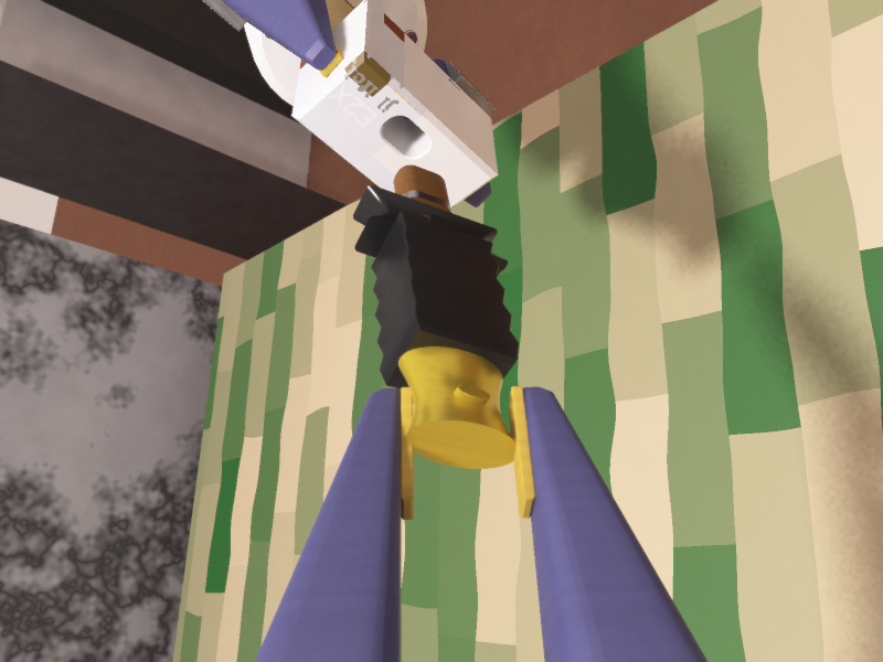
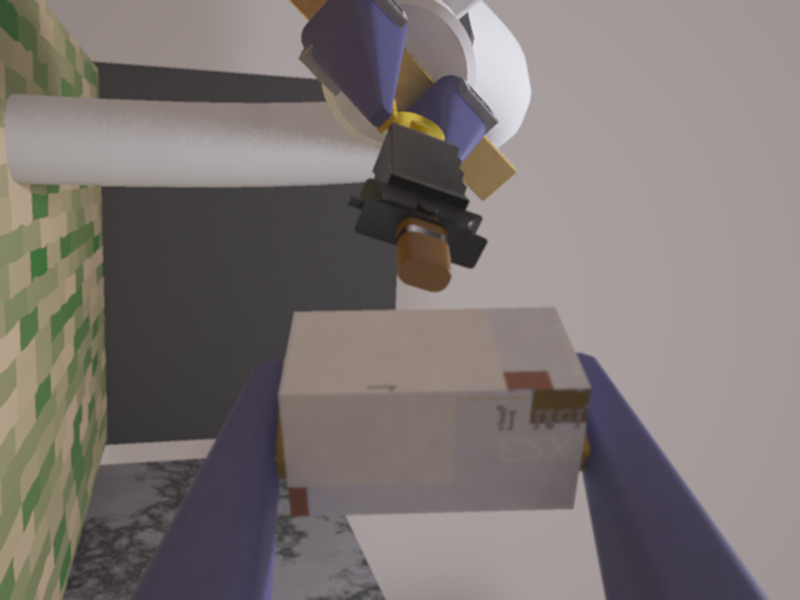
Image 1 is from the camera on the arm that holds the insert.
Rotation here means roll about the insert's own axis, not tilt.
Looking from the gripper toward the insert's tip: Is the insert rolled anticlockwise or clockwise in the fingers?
clockwise

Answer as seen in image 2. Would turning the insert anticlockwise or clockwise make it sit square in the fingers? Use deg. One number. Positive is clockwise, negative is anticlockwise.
25

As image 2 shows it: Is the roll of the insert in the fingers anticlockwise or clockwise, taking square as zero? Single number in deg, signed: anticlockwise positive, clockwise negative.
25

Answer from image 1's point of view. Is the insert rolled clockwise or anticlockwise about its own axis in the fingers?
clockwise
